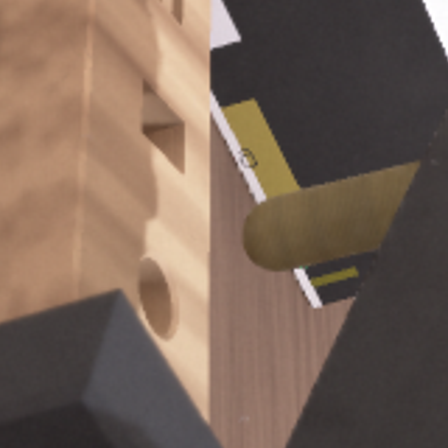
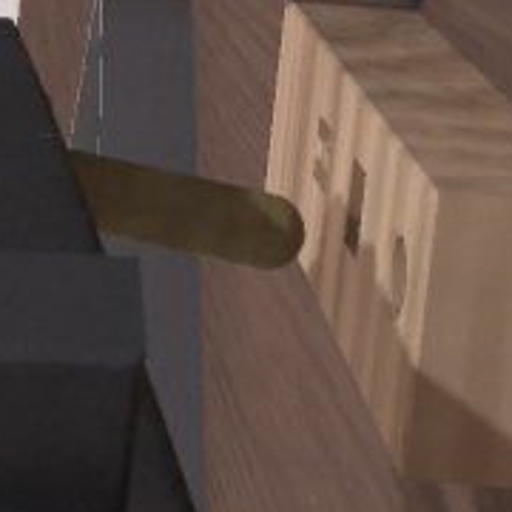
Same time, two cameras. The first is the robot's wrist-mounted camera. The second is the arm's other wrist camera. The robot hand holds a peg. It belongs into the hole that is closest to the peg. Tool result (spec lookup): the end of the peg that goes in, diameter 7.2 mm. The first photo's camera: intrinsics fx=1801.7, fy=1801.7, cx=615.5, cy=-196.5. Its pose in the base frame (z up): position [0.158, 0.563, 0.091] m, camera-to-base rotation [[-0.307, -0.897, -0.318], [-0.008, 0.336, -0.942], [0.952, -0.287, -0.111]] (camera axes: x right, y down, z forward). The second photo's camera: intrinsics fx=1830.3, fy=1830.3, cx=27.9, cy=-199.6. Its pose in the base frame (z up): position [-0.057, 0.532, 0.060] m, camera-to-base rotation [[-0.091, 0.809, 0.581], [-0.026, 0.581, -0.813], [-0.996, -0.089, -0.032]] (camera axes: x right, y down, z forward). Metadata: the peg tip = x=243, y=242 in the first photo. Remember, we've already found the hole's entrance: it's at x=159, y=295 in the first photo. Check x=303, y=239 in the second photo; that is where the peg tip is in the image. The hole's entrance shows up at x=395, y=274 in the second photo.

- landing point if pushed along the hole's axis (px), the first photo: x=166, y=264
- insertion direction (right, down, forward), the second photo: [1.00, 0.09, 0.03]
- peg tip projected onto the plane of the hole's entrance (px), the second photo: x=387, y=246

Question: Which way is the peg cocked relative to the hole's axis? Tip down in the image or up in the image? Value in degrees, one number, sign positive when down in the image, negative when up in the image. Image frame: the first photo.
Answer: -2
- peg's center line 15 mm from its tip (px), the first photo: x=394, y=205

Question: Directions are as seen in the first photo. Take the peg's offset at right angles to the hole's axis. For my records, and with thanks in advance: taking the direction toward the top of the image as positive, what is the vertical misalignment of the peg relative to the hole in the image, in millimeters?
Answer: +3 mm

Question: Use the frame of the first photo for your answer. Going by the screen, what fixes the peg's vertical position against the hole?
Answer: Bring it lower

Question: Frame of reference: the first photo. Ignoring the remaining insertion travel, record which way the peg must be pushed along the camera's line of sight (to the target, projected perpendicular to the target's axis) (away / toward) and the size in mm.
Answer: Toward, 3 mm

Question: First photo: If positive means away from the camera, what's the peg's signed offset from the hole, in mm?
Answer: +3 mm
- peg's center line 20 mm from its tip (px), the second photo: x=99, y=193
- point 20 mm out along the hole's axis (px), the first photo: x=355, y=240
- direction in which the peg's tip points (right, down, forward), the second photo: [0.98, 0.22, 0.01]
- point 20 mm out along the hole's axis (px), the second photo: x=183, y=256

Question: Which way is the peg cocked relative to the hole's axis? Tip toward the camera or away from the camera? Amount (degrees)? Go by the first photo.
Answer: toward, 7°
